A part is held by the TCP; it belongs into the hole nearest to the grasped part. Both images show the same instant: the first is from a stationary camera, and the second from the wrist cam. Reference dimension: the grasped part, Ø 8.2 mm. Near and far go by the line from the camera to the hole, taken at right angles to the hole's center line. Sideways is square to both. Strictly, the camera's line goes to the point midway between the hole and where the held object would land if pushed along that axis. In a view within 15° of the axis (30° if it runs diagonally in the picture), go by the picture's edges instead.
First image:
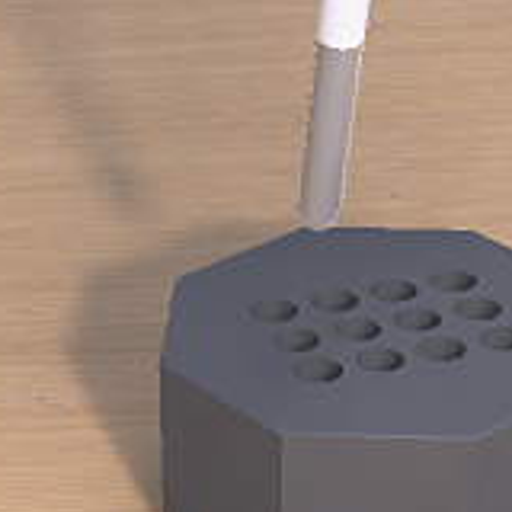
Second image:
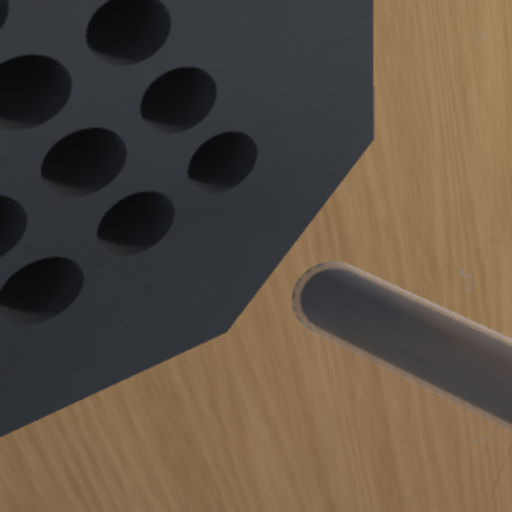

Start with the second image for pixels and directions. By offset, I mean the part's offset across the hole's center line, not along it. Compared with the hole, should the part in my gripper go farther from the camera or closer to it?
It should go farther from the camera.
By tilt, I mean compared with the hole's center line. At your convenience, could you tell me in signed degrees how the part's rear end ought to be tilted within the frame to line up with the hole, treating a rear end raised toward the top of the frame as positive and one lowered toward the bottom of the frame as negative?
-13°
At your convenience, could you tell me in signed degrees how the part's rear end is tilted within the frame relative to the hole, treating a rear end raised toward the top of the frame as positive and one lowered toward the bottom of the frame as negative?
+13°
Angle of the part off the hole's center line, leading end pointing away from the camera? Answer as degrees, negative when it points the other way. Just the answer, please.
-1
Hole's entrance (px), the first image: x=317, y=370
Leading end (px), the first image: x=316, y=226
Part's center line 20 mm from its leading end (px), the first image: x=327, y=136
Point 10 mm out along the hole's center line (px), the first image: x=317, y=323
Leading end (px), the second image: x=305, y=285
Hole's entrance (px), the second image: x=223, y=162
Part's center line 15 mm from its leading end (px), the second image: x=400, y=330
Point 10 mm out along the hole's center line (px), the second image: x=262, y=197
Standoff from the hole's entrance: 28 mm
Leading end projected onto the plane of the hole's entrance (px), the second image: x=192, y=177
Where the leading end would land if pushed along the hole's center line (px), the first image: x=315, y=359
